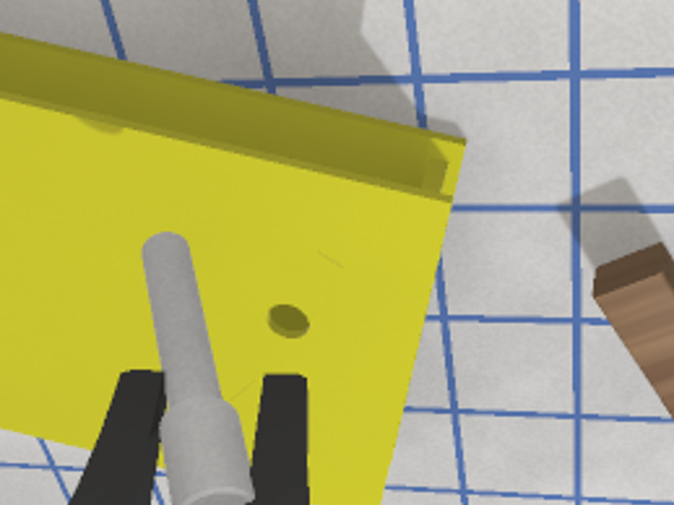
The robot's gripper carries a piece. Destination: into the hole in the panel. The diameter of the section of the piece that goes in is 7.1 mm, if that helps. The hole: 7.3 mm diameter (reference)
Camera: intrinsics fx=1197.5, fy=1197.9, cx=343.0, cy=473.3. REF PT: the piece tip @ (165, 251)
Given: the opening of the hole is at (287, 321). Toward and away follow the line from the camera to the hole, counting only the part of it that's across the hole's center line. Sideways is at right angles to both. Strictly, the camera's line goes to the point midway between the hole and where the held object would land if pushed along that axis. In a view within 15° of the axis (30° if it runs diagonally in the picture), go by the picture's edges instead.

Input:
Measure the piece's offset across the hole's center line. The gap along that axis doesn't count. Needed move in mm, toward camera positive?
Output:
-13.5 mm
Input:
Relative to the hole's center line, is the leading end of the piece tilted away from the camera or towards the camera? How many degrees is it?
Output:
Away, 10°
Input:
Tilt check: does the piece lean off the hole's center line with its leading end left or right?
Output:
Left
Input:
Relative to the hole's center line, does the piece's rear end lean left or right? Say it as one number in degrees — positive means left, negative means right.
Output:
-22
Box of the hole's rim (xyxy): [266, 304, 309, 338]
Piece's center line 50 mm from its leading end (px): (214, 503)
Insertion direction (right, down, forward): [0.21, -0.73, 0.65]
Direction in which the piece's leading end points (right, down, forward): [-0.22, -0.73, 0.65]
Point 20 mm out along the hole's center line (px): (256, 406)
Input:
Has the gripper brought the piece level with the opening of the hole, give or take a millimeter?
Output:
No
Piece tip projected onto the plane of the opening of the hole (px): (187, 207)
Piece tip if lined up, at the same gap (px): (271, 367)
